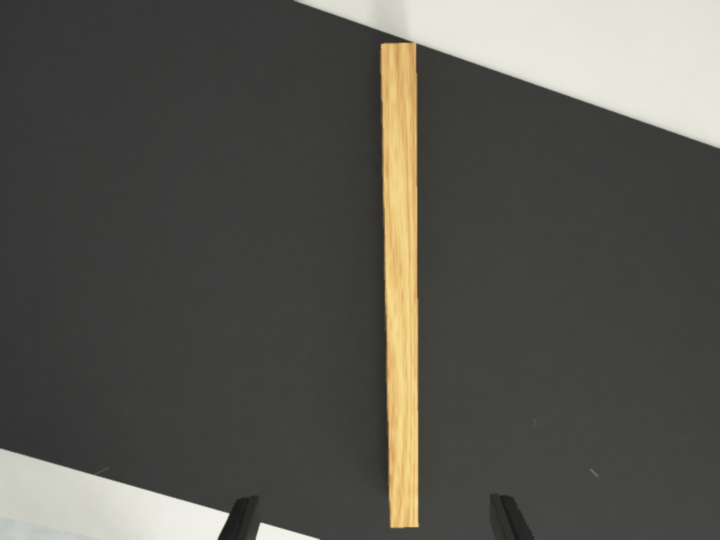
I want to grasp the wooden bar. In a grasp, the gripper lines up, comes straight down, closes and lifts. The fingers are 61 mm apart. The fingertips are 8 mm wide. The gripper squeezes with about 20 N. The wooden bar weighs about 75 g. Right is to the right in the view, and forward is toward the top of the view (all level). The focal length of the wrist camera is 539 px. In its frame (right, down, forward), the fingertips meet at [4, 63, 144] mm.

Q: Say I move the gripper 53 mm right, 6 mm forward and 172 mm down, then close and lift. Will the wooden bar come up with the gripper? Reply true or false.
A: false

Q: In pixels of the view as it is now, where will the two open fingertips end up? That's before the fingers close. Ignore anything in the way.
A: [409, 299] and [517, 297]

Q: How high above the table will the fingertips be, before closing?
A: 8 mm

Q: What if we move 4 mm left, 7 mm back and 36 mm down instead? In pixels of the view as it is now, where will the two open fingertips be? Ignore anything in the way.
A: [271, 453] and [453, 452]

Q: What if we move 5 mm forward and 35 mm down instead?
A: [280, 423] and [466, 421]

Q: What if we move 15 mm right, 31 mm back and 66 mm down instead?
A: [334, 464] and [487, 462]
